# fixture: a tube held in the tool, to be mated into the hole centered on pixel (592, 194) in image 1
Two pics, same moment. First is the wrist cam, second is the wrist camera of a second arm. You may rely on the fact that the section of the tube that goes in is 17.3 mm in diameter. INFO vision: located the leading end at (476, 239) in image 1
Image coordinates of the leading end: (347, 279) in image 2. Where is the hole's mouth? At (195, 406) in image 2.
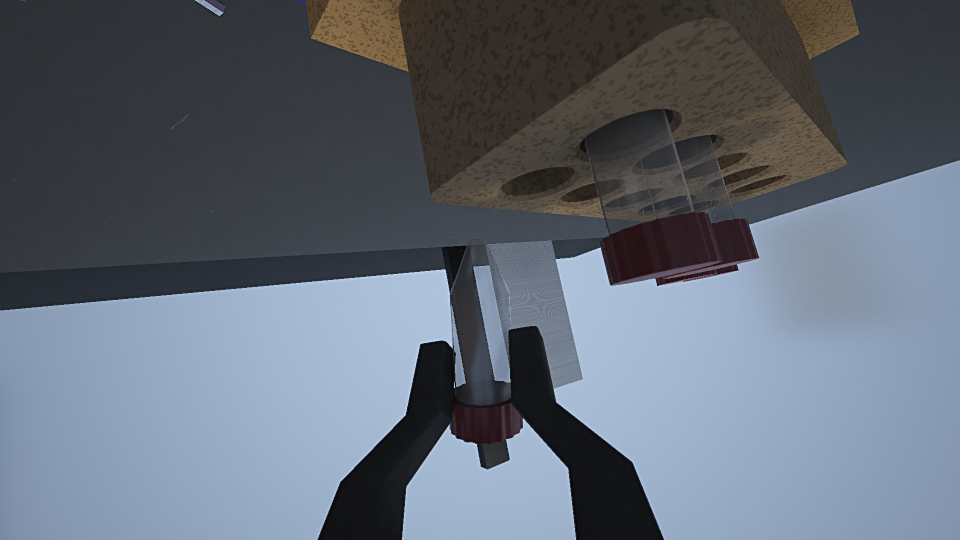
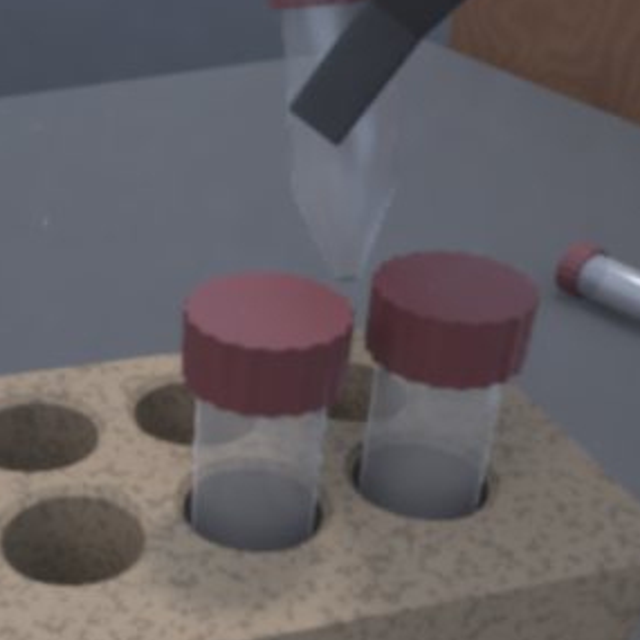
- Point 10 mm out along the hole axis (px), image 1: (600, 224)
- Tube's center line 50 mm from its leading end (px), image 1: (485, 409)
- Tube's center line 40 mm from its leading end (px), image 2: (338, 37)
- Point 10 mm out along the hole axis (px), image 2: (198, 352)
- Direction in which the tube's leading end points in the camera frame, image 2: [0.10, 0.93, 0.36]
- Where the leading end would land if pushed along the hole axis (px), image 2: (341, 324)
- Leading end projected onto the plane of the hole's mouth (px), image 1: (471, 209)

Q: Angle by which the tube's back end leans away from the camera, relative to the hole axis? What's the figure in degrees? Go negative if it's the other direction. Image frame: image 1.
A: 11

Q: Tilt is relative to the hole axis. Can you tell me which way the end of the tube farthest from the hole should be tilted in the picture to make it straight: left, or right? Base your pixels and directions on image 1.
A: Right

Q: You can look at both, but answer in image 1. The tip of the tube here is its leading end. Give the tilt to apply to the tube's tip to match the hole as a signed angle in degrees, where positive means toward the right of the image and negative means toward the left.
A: -10°

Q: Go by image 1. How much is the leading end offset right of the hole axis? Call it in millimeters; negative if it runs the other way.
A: -36.5

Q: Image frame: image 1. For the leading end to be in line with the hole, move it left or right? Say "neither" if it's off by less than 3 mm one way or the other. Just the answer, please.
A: Right

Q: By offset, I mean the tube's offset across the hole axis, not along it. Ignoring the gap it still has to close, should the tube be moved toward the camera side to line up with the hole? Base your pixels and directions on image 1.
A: No

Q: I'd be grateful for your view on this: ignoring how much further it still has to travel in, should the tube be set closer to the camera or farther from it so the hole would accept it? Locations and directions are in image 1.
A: farther

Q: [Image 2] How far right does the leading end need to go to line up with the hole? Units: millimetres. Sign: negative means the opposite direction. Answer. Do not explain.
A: -23.2

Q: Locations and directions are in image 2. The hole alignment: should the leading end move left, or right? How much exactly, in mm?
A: Left, 23.2 mm
